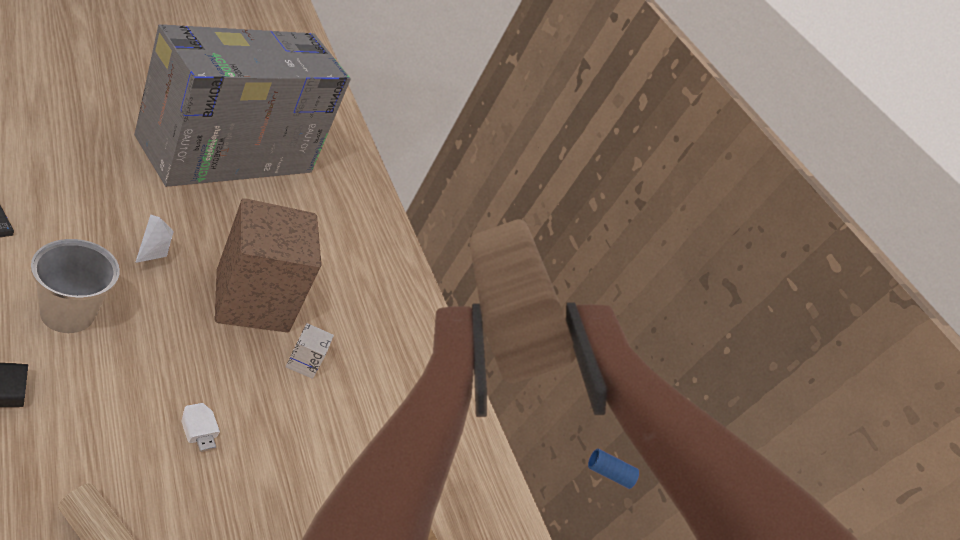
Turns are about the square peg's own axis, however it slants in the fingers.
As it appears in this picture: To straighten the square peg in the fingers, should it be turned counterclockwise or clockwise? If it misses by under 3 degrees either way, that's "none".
Clockwise
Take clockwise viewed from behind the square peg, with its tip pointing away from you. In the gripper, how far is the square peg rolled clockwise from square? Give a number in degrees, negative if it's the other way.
-18.7
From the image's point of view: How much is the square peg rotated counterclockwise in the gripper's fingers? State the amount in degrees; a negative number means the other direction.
18.7
